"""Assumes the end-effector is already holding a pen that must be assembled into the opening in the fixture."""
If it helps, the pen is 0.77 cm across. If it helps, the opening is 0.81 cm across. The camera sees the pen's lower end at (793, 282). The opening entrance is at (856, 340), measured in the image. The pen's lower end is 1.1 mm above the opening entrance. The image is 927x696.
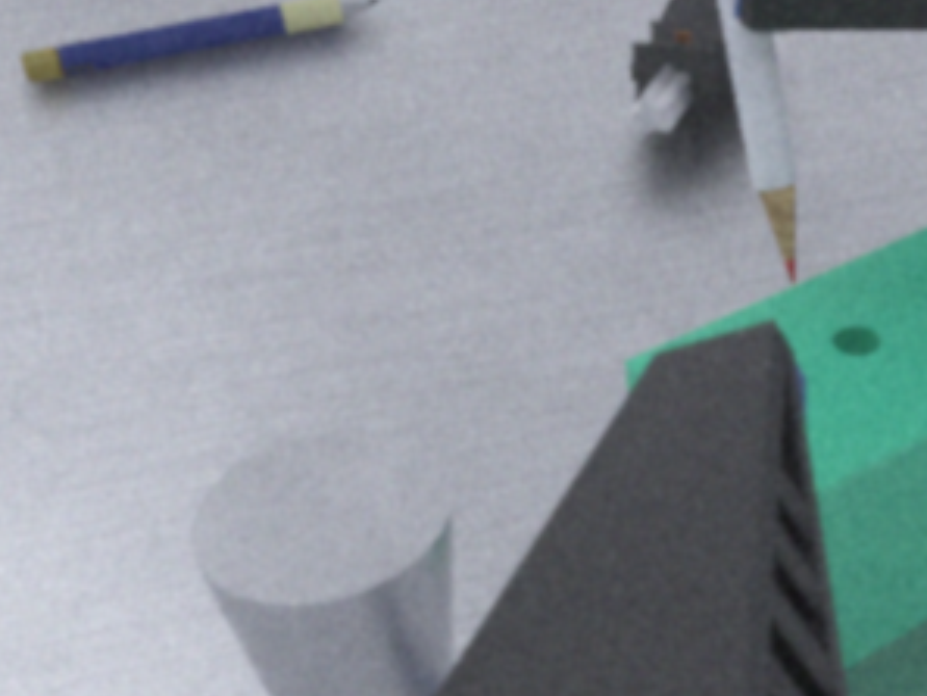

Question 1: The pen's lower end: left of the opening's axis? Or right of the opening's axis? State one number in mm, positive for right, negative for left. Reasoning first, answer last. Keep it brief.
Bottom at (793, 282), opening at (856, 340)
Gap along the axis ≈ 1.1 mm
Pushed straight in, it lands at (793, 288)
Its miss has a component of 64.2 px left
Scale that way ≈ 6.0 px/mm
Offset = 64.2 / 6.0 = 10.7 mm
=> -10.7

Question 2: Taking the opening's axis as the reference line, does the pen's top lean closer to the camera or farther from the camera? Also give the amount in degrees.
farther, 16 degrees

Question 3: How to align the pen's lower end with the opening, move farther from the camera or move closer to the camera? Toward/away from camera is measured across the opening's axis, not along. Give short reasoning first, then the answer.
Bottom at (793, 282), opening at (856, 340)
Gap along the axis ≈ 1.1 mm
Pushed straight in, it lands at (793, 288)
Its miss has a component of 51.2 px farther from the camera
Scale that way ≈ 3.47 px/mm
Offset = 51.2 / 3.47 = 14.8 mm
=> closer
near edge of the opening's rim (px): (856, 355)
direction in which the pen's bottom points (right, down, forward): [0.19, 0.93, 0.33]
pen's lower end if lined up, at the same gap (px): (857, 335)
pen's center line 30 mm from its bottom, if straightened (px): (794, 126)
